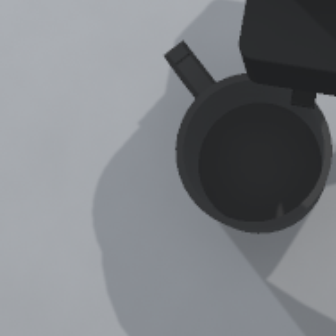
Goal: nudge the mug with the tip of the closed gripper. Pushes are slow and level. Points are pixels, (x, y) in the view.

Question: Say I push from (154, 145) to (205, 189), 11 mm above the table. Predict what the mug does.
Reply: It slides, and turns counterclockwise by about 20° (seen from above).
